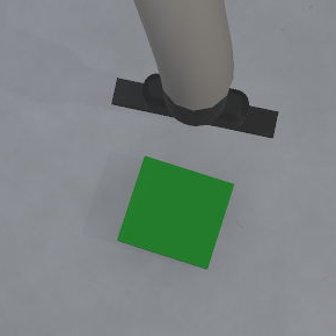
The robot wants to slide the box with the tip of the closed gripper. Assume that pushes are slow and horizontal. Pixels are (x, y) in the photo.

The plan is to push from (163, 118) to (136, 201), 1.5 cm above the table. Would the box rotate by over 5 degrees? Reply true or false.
true
